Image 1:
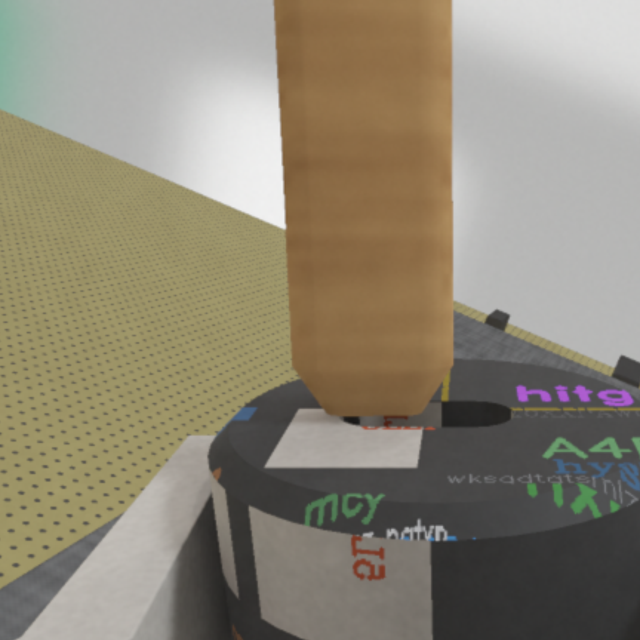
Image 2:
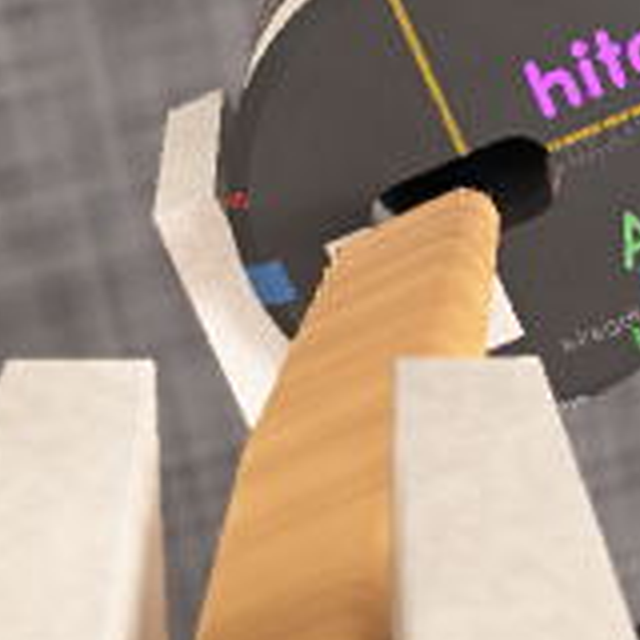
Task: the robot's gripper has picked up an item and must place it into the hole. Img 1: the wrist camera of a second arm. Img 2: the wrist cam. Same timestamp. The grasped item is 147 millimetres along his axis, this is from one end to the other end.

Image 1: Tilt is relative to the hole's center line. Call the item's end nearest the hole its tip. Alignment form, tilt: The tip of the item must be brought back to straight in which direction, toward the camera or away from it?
The tip must be brought back 9° away from the camera.

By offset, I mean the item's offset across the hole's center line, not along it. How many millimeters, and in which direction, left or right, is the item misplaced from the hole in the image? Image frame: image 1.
4 mm, left
